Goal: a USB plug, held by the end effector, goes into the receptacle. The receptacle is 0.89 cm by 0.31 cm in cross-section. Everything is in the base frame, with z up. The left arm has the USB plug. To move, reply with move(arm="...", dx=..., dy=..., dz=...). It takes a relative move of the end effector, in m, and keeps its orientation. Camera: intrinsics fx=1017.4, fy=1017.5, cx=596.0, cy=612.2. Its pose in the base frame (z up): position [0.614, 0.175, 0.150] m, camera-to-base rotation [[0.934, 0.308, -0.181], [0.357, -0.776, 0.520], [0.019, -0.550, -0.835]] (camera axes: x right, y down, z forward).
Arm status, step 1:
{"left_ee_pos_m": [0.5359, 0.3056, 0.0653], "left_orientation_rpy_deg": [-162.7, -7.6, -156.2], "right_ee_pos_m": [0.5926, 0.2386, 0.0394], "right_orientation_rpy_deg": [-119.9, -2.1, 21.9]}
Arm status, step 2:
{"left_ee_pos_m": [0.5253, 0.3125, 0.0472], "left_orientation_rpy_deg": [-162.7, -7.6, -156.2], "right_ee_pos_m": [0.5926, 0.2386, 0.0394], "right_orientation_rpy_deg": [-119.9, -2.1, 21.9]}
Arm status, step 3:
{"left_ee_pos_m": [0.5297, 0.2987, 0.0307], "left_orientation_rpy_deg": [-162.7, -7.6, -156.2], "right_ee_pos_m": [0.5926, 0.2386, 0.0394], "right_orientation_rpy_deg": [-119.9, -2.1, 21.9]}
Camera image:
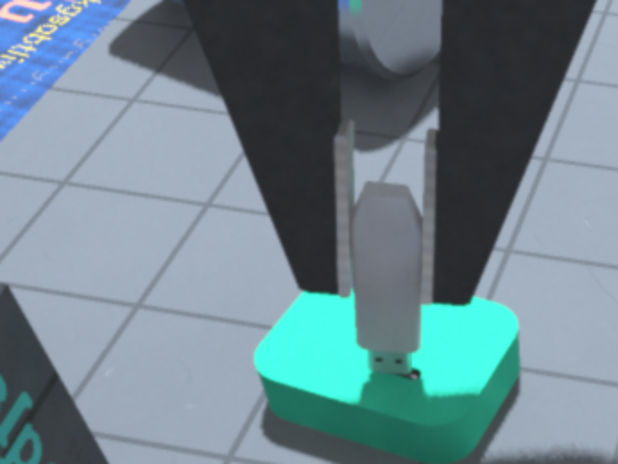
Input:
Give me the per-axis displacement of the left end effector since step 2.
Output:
[0.0044, -0.0138, -0.0165]
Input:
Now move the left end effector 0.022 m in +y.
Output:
move(arm="left", dx=0.0000, dy=0.0220, dz=0.0000)
